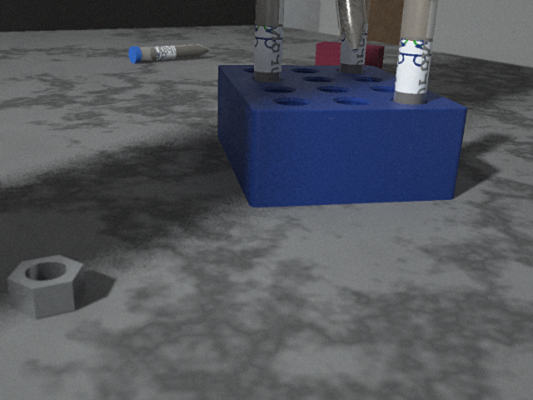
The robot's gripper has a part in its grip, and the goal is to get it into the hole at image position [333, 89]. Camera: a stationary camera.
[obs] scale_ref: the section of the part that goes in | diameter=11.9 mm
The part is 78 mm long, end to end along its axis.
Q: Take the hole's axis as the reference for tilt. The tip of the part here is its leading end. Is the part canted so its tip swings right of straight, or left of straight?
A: Right
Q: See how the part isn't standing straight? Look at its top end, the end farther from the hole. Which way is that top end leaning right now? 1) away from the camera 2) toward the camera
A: 1
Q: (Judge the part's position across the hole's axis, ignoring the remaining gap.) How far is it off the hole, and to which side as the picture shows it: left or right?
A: 8 mm to the right
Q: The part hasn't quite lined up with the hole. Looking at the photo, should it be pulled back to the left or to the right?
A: It should be pulled back to the left.
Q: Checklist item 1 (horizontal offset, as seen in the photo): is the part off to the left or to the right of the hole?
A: Right
